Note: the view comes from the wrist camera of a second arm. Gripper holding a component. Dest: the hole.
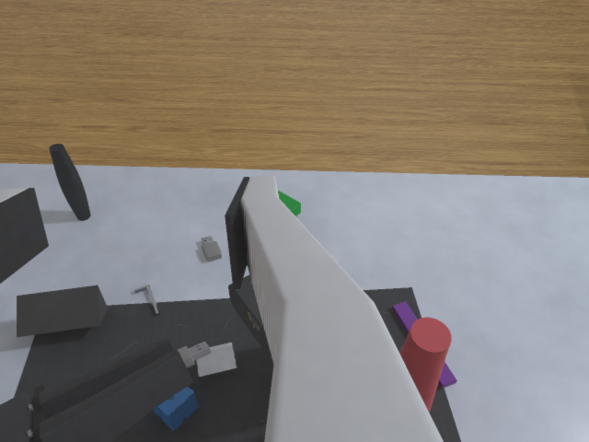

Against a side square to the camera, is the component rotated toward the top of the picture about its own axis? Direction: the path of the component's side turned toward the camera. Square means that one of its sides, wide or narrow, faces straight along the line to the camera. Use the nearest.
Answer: no

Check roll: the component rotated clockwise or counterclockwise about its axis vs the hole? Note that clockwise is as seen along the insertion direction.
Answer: counterclockwise

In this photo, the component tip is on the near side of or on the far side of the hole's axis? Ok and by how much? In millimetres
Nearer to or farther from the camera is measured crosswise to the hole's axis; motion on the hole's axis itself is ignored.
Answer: Unclear from this view: somewhere between 6 mm to the near side and 5 mm to the far side. A closer look or another angle would help.
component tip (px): [208, 347]
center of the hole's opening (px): [253, 321]
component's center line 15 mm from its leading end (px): [186, 357]
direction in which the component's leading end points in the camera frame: [0.87, -0.33, 0.36]
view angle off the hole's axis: 75 degrees
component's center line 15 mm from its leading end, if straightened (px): [187, 358]
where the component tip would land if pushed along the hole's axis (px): [253, 321]
